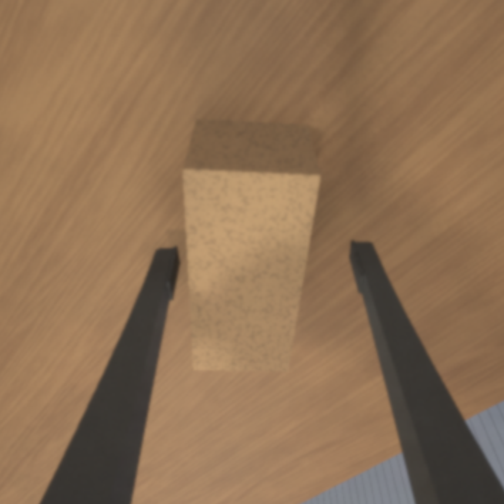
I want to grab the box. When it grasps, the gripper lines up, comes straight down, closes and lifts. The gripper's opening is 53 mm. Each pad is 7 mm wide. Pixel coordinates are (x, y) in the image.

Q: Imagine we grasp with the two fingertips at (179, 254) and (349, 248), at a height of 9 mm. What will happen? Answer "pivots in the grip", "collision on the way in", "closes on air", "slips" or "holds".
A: holds
